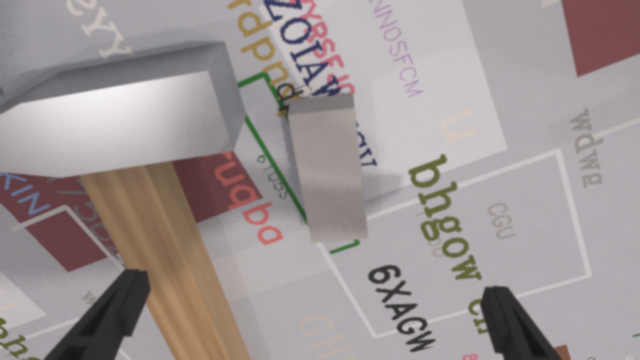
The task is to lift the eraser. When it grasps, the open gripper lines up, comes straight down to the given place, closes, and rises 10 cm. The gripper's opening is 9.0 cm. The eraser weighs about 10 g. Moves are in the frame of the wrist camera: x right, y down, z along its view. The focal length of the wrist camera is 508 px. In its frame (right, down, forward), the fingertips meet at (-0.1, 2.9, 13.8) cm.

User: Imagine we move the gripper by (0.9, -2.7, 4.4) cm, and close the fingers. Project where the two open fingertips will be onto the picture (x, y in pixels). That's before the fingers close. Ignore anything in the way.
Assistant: (217, 179) and (468, 191)

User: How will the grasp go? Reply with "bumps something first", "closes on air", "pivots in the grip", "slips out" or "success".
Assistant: success

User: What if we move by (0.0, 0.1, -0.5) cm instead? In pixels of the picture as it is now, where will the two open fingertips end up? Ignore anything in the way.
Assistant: (143, 288) and (487, 304)

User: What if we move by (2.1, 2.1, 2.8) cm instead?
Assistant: (242, 326) and (517, 339)

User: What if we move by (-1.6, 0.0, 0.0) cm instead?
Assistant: (91, 279) and (423, 295)

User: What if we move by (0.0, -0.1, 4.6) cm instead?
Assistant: (192, 252) and (441, 264)

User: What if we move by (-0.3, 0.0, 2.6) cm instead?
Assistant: (166, 263) and (445, 276)

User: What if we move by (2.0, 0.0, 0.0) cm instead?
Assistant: (224, 279) and (556, 295)

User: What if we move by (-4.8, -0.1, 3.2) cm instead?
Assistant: (38, 257) and (307, 269)

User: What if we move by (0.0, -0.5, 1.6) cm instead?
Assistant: (167, 253) and (464, 267)
